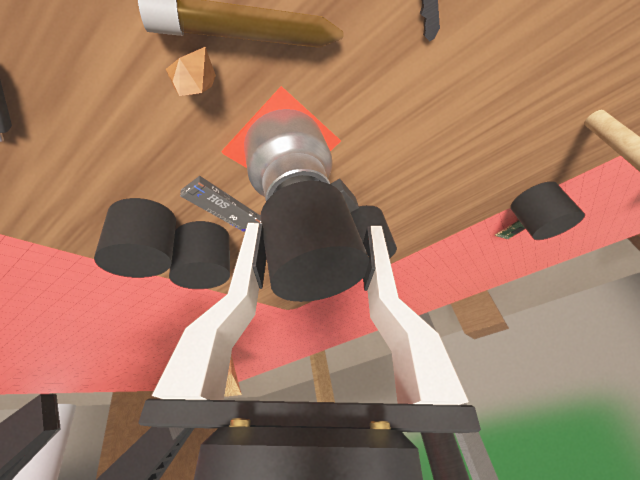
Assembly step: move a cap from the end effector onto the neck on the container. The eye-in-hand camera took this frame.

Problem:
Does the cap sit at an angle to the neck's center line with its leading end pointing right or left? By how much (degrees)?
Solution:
Right, 1°
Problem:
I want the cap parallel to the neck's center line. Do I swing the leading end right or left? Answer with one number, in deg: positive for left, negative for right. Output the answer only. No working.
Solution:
+1
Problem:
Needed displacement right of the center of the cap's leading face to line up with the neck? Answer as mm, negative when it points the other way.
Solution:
0
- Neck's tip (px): x=299, y=196
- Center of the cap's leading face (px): x=303, y=213
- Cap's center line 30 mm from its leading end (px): x=320, y=273
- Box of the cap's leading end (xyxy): [260, 180, 344, 240]
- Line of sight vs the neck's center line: 45°
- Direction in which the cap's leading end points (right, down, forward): [-0.23, -0.77, 0.60]
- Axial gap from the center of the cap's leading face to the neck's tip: 11 mm
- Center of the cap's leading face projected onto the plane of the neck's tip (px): x=298, y=196
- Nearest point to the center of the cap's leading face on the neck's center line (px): x=304, y=213
